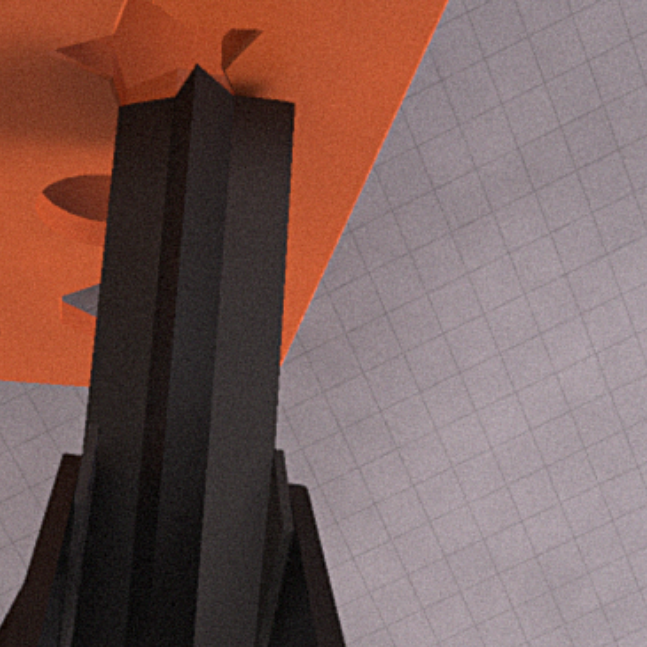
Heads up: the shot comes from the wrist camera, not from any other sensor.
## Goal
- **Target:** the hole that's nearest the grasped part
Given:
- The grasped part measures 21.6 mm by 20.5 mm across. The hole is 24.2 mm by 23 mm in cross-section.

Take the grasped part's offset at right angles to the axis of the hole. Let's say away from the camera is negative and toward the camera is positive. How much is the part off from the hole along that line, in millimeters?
-7.7 mm
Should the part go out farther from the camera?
No
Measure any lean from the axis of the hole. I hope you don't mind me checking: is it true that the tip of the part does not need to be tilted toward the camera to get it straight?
No
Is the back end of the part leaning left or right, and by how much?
Left, 1.7°
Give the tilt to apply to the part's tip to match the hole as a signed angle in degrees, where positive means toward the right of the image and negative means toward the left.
-1.7°
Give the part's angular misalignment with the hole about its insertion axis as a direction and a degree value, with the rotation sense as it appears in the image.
clockwise 4.4 deg
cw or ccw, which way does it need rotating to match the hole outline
ccw
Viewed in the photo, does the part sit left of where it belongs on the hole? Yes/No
No
